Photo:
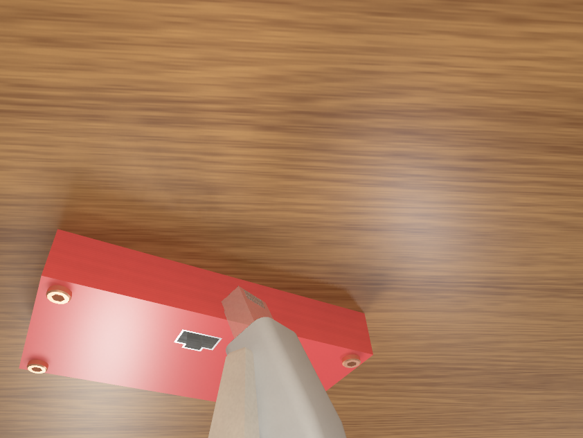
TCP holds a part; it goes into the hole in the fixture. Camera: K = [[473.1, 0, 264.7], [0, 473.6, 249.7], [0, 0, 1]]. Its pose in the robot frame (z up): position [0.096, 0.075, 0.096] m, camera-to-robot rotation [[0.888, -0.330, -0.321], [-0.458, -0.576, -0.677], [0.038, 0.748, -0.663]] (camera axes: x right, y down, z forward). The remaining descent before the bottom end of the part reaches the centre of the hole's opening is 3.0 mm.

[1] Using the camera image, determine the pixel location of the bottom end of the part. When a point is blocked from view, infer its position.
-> (243, 301)
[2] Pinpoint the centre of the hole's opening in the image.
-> (198, 340)
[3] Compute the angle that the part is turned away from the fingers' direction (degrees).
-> 24
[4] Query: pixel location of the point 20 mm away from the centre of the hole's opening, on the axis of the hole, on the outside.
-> (194, 400)
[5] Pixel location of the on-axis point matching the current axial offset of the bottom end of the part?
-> (197, 348)
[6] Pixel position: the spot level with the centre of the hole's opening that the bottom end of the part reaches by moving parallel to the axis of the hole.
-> (243, 292)
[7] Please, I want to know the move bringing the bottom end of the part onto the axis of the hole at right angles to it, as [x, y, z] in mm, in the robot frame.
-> [-24.7, -14.7, 0.0]
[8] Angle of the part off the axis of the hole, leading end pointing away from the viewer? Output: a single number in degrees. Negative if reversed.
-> 11
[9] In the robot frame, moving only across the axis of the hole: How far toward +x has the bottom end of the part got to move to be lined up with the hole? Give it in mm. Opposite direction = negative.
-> -24.7
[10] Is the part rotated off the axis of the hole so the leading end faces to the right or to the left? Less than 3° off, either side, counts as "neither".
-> left
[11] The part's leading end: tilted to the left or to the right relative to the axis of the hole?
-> left
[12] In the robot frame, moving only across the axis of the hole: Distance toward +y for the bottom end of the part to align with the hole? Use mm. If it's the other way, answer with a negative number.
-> -14.7
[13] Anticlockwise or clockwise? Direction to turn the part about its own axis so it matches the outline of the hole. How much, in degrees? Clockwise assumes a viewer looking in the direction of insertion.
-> 24° anticlockwise
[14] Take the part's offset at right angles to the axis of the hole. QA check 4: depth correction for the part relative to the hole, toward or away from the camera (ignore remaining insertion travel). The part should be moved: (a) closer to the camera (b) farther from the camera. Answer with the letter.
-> b
